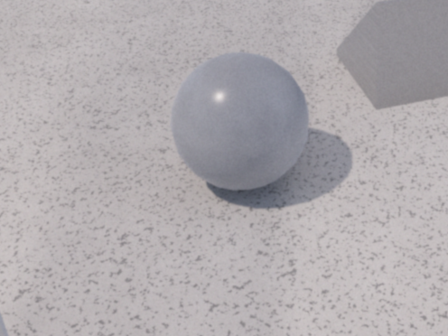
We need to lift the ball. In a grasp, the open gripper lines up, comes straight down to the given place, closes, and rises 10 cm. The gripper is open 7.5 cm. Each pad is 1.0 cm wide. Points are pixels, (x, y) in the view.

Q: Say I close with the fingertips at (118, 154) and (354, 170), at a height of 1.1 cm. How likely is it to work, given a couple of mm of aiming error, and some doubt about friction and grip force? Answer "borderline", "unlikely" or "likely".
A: likely
